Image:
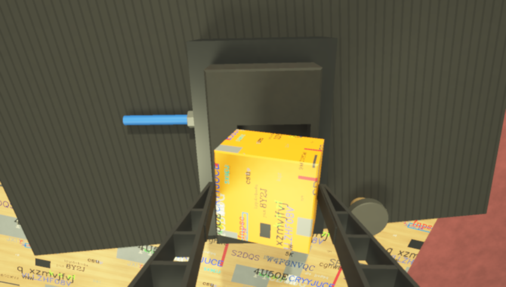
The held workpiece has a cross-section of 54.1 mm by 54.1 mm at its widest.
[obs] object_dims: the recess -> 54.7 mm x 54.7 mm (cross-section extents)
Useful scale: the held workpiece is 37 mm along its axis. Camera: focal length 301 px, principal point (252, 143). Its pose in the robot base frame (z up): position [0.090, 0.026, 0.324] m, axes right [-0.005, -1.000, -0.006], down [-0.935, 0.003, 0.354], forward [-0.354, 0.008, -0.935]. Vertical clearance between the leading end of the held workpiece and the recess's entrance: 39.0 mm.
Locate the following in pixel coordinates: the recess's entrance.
(273, 158)
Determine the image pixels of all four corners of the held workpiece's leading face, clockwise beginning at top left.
(238, 130), (322, 139), (314, 215), (238, 201)
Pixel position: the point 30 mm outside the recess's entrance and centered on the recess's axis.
(276, 176)
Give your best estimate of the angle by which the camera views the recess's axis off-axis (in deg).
24
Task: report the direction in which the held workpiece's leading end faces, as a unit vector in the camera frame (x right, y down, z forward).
[0.28, -0.35, 0.89]
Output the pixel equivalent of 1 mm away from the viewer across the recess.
1.2
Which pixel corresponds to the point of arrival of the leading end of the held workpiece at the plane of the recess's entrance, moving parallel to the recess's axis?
(273, 150)
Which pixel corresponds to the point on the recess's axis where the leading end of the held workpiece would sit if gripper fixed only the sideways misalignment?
(277, 182)
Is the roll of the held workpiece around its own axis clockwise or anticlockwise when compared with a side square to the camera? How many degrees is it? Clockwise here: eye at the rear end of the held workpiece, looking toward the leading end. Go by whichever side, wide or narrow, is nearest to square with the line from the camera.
20 degrees anticlockwise
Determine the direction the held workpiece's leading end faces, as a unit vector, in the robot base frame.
[0.01, -0.28, -0.96]
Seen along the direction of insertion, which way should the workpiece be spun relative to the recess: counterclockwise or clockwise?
It should be spun counterclockwise.
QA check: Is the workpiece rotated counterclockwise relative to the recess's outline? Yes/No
No
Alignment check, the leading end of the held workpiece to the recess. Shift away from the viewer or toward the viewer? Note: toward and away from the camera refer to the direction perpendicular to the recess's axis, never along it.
Away
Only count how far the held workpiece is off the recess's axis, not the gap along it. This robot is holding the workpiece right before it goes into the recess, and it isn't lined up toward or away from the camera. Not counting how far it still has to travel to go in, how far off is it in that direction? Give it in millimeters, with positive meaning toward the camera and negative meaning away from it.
+6.7 mm
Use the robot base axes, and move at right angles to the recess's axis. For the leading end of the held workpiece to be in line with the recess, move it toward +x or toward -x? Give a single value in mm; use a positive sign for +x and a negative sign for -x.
-6.7
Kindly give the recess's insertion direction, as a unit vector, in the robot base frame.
[0.00, 0.00, -1.00]
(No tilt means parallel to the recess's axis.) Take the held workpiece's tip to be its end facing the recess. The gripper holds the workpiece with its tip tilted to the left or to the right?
The tip is tilted to the right.
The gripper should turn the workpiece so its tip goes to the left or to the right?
So the tip goes to the left.
